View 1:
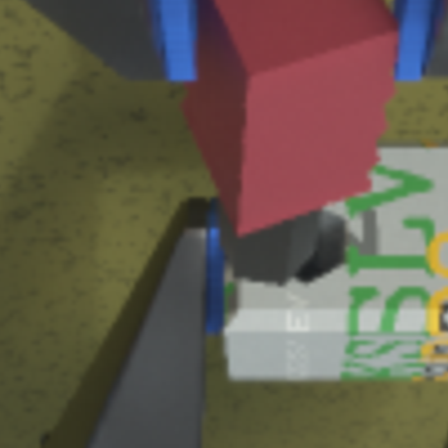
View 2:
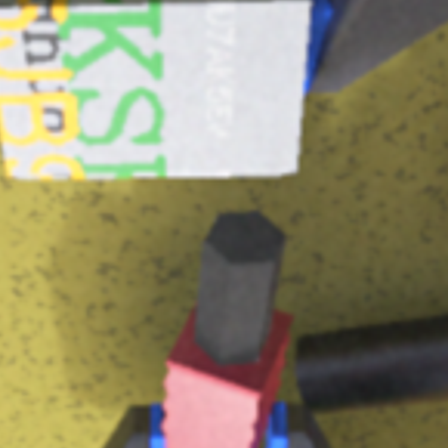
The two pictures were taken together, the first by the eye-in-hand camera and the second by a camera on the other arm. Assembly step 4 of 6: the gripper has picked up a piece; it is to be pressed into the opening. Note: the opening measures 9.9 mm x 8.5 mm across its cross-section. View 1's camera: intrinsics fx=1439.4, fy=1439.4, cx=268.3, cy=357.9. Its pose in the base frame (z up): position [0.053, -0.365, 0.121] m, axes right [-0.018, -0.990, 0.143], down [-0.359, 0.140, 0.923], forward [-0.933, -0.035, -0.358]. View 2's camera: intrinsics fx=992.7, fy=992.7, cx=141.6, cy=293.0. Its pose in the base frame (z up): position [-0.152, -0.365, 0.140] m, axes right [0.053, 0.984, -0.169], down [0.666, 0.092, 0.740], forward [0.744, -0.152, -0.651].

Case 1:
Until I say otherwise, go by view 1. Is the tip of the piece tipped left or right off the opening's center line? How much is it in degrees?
Left, 3°
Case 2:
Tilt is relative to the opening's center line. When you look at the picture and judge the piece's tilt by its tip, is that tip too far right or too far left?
The tip is too far left.
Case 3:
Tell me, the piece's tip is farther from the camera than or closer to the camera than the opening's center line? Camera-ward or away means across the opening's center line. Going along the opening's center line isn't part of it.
Closer
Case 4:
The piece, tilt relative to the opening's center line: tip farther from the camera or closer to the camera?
Closer
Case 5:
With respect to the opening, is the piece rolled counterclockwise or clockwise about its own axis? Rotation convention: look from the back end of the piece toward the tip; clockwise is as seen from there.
Counterclockwise
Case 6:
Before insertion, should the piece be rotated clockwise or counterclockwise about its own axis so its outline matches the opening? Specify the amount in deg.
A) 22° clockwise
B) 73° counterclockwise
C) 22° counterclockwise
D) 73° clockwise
A
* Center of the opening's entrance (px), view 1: [306, 241]
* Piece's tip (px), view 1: [265, 246]
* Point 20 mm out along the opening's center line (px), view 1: [309, 160]
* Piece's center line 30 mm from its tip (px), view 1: [283, 70]
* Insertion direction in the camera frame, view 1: [0.01, 0.29, 0.96]
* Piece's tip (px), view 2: [245, 236]
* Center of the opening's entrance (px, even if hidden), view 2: [207, 132]
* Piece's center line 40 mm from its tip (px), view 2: [219, 430]
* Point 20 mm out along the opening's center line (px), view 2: [206, 269]
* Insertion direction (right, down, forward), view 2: [-0.04, -0.72, -0.69]
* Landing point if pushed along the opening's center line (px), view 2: [248, 158]
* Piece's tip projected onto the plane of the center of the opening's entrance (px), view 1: [266, 284]
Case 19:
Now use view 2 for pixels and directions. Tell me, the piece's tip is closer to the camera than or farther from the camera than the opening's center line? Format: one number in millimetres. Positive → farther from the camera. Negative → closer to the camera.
-4.6
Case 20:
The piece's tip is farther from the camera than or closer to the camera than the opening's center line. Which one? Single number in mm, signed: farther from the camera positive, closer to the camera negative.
-4.6
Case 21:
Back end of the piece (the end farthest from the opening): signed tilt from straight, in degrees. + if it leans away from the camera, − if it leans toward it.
6°
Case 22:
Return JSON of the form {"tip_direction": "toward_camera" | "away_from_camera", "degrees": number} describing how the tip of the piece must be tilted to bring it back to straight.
{"tip_direction": "away_from_camera", "degrees": 6}
